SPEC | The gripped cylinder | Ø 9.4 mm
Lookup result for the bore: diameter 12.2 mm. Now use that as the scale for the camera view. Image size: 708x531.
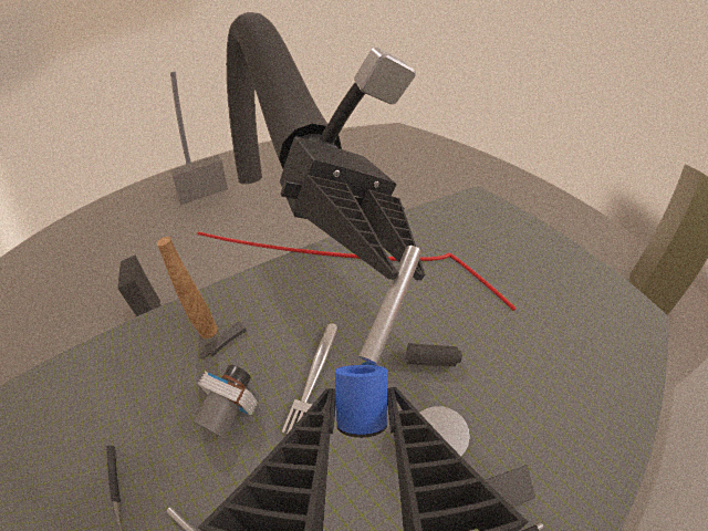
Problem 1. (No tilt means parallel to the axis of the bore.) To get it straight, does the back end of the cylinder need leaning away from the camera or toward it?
Toward the camera
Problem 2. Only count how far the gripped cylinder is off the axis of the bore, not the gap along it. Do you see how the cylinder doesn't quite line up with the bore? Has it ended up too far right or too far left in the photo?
It's ended up too far right.
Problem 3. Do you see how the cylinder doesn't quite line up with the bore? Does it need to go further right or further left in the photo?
It needs to go further left.
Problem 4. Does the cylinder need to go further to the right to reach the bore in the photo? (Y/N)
N
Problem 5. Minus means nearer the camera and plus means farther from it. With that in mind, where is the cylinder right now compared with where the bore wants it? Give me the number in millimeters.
+4.4 mm
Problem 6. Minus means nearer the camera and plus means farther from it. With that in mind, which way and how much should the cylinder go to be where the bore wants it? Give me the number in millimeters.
-4.4 mm
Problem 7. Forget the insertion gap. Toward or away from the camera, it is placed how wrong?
Too far away from the camera
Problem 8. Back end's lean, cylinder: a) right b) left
a
